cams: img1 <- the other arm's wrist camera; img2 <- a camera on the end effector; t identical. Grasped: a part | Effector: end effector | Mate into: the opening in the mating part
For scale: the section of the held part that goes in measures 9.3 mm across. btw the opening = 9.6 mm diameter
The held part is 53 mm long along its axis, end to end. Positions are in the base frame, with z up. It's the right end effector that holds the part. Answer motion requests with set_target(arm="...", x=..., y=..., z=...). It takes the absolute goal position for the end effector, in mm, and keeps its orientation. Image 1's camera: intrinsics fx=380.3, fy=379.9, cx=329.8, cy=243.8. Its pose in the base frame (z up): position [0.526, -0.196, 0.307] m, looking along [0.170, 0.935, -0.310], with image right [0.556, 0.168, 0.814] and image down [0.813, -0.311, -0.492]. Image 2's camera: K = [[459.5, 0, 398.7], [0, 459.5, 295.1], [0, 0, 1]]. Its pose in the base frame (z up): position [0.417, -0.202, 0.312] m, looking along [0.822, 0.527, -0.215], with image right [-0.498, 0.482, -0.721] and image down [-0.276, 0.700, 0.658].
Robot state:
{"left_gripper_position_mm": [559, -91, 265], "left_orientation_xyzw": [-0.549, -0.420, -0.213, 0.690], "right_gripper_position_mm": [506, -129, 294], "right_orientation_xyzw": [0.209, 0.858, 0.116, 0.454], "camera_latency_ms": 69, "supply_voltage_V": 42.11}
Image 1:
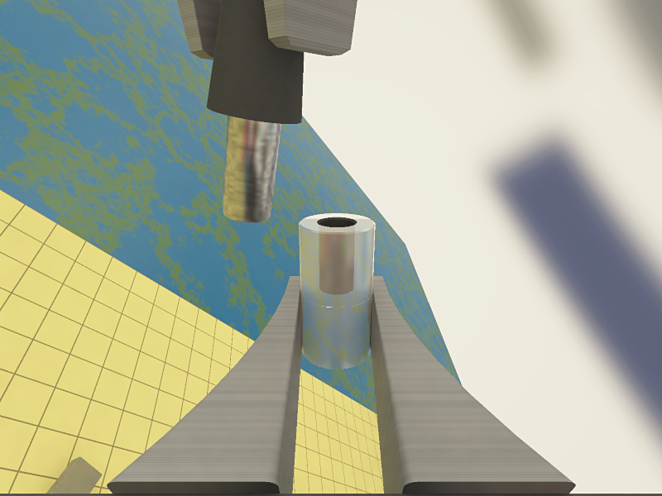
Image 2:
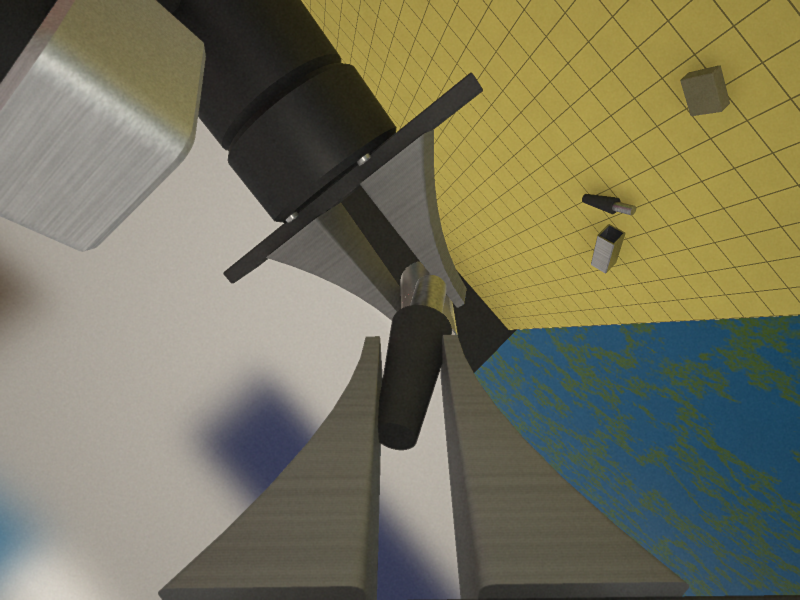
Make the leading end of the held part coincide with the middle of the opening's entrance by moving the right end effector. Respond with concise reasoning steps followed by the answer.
Now at [506, -129, 294]
Move by [15, 27, 7]
x: 506 + 15 = 521
y: -129 + 27 = -102
z: 294 + 7 = 301
Answer: set_target(arm="right", x=521, y=-102, z=301)
